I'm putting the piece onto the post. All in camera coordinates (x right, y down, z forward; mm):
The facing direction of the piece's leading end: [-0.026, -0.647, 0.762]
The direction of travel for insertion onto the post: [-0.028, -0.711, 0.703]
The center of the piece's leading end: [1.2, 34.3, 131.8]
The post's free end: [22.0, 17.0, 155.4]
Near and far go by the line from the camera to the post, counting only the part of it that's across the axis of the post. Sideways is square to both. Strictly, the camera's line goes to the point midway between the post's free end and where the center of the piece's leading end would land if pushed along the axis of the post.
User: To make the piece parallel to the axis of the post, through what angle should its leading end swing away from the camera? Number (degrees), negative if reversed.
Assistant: -5.0
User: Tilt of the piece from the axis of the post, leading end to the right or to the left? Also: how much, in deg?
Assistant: 0.5 degrees left
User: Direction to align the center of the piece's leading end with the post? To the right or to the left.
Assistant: Right
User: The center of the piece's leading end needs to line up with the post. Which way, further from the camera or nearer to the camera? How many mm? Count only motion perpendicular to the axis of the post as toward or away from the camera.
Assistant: 7.1 mm further
